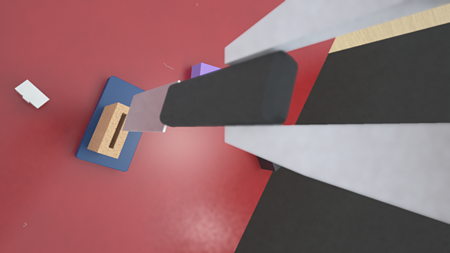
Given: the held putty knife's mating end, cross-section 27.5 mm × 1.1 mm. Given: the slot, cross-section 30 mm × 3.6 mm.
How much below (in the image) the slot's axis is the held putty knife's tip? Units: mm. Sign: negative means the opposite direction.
-13

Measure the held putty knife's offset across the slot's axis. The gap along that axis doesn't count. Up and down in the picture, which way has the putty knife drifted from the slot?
Up

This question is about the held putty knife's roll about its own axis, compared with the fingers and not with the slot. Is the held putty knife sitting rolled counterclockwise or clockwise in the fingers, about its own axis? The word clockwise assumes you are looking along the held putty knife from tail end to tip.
clockwise

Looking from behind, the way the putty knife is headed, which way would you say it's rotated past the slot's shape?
Counterclockwise.

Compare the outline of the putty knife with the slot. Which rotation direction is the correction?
Clockwise

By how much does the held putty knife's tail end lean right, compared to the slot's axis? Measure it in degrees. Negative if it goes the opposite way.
0

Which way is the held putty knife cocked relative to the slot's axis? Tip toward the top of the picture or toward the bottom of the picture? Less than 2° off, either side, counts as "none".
none
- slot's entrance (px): (117, 130)
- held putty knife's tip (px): (128, 113)
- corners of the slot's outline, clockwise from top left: (122, 112), (126, 114), (113, 148), (108, 147)
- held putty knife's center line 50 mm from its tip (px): (153, 108)
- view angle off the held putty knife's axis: 16°
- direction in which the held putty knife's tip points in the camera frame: [-0.59, 0.00, 0.81]
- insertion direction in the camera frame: [-0.59, 0.00, 0.81]
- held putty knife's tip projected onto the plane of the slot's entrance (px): (118, 114)
